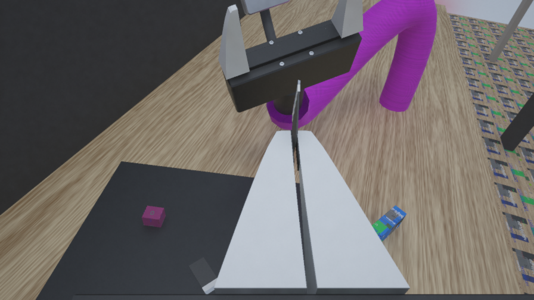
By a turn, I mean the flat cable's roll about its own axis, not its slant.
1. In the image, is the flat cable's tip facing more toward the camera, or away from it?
away
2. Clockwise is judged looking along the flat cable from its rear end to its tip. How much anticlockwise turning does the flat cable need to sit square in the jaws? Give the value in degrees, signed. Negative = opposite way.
5
